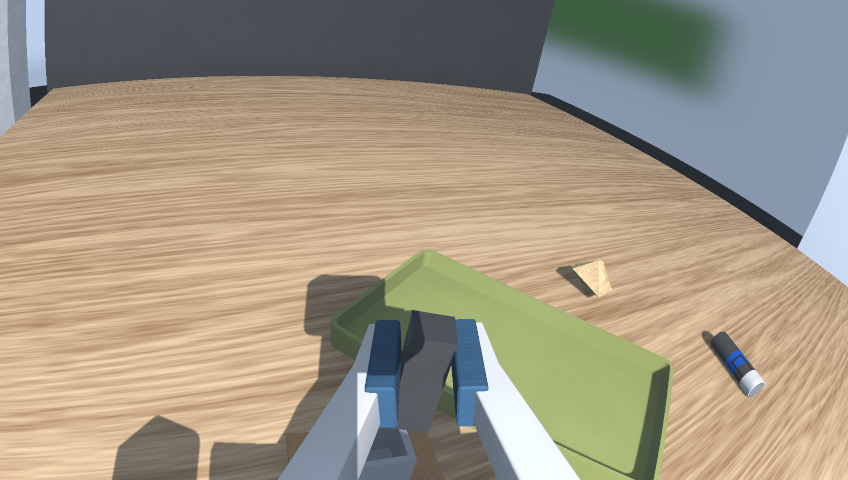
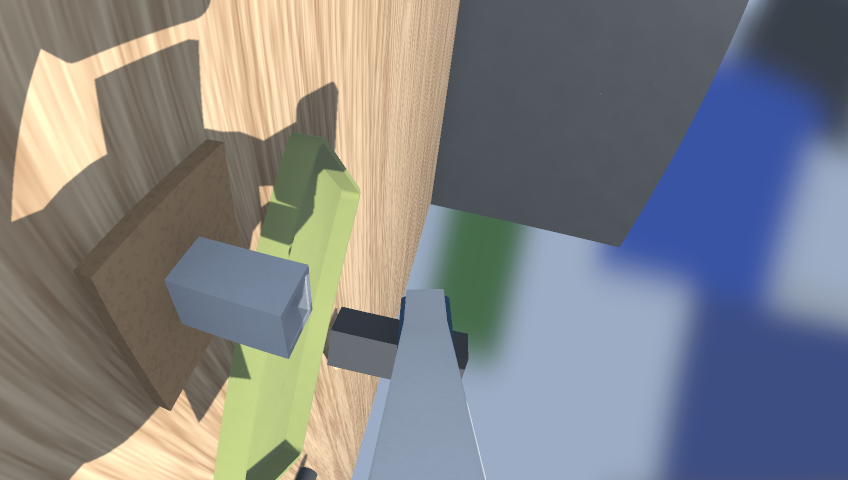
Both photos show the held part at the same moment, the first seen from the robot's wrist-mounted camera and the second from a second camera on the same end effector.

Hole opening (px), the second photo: [298, 312]
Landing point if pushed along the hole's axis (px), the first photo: [404, 432]
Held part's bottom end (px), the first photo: [408, 415]
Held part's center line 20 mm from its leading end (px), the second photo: [407, 351]

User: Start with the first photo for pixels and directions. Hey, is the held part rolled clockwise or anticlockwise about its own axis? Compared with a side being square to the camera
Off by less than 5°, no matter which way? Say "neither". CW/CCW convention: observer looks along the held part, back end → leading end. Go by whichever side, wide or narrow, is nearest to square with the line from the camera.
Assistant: Anticlockwise
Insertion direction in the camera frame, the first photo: [-0.18, 0.85, 0.50]
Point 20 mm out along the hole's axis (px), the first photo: [389, 401]

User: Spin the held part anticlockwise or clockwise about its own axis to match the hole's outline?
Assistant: Anticlockwise

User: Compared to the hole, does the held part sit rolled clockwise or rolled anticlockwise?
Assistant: Clockwise
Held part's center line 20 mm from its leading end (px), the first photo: [422, 369]
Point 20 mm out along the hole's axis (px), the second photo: [373, 332]
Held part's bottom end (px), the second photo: [334, 335]
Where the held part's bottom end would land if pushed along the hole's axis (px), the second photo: [302, 326]

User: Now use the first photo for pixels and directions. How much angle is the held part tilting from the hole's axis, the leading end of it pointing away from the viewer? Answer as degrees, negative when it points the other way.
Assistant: -4

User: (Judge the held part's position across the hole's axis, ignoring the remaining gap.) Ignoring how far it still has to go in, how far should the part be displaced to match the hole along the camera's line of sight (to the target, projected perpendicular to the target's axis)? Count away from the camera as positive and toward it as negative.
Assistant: -5 mm

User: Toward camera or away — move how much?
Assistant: 5 mm toward the camera.

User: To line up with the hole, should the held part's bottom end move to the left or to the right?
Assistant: Left
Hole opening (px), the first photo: [381, 439]
